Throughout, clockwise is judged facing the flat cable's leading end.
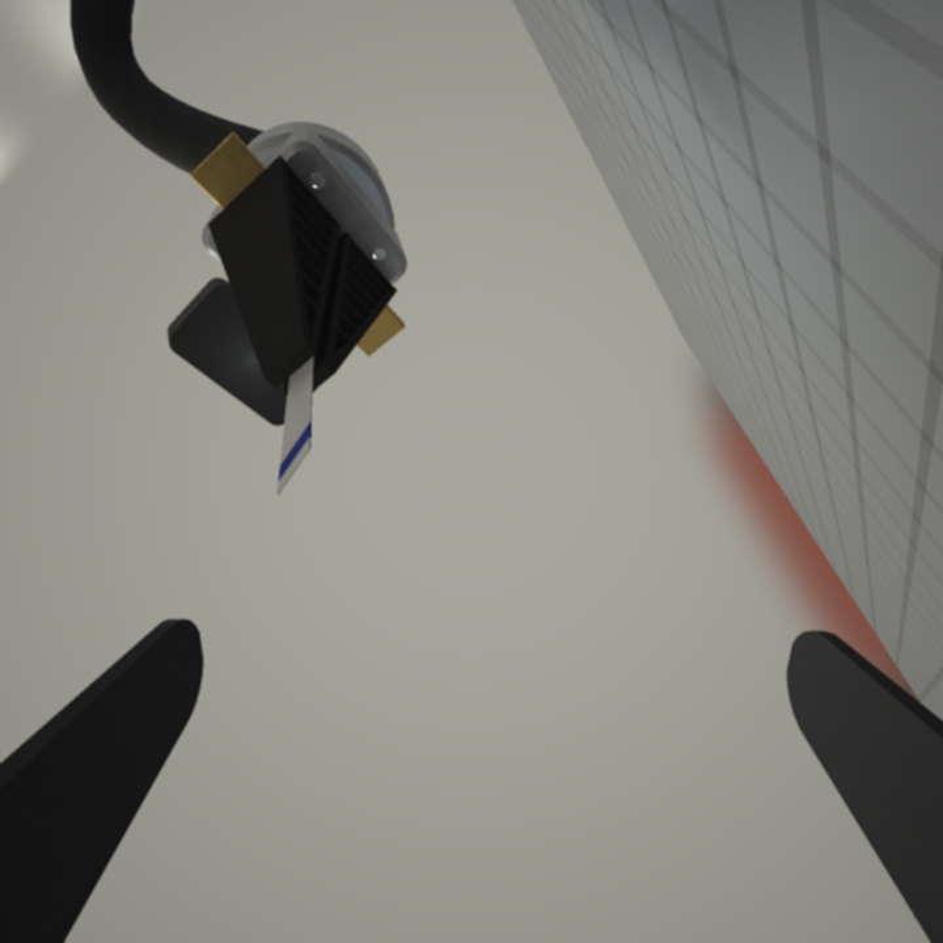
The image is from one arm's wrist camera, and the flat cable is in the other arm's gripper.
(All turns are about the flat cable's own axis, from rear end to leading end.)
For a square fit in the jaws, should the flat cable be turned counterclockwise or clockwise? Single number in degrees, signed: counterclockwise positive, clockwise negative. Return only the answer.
-16
